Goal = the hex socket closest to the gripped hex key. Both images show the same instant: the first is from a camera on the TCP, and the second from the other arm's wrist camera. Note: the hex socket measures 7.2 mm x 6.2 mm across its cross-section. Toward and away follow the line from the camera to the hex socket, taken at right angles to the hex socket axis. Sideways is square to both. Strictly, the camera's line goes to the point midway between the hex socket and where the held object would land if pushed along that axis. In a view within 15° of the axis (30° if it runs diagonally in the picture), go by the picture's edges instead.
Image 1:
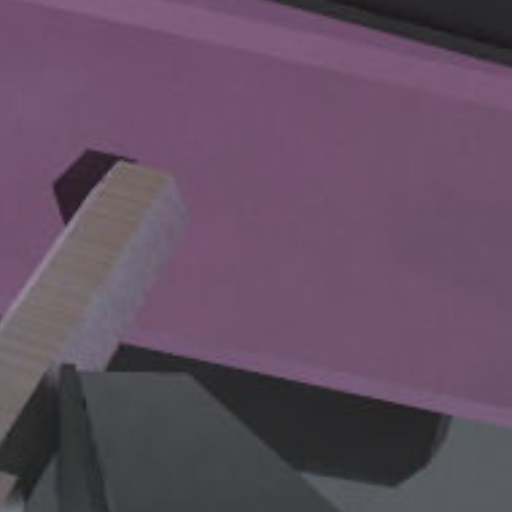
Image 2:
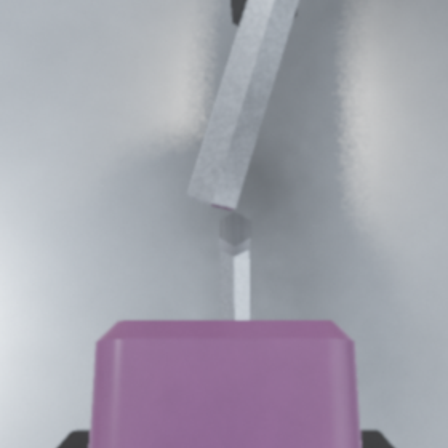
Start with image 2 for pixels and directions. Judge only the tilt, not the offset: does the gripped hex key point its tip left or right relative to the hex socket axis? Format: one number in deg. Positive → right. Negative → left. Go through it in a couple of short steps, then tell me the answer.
Tip at (210, 203)
20 mm back along its center line: (259, 42)
If it were straight, that would be at (211, 49)
The difference has a component of 47.8 px right
At about 8.05 px/mm, that's 47.8 / 8.05 = 5.9 mm
Its tail end leans asin(5.9 / 20) = 17° that way, so its tip points left
Answer: -17

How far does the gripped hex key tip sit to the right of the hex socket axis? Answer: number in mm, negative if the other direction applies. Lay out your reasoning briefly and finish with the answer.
Tip at (210, 203), hex socket at (241, 338)
Gap along the axis ≈ 15.3 mm
Pushed straight in, it lands at (209, 338)
Its miss has a component of 32.2 px left
Scale that way ≈ 9.0 px/mm
Offset = 32.2 / 9.0 = 3.6 mm
Answer: -3.6

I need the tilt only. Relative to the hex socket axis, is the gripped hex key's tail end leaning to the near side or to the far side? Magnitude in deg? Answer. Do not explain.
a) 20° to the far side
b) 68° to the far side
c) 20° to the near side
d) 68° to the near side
c

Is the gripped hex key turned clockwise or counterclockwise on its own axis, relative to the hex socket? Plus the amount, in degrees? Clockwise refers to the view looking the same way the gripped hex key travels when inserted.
Counterclockwise, 6°
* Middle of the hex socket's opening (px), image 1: (101, 195)
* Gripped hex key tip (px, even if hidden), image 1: (141, 204)
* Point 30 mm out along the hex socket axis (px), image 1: (157, 332)
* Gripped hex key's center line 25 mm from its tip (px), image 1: (6, 414)
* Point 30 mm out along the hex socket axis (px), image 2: (239, 87)
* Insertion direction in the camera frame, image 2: [0.00, 0.90, -0.43]
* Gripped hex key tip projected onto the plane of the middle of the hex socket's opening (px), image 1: (114, 148)

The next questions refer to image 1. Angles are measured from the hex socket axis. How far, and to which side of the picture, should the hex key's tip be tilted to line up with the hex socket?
26° to the left

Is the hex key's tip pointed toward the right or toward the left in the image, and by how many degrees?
Toward the right, 26°
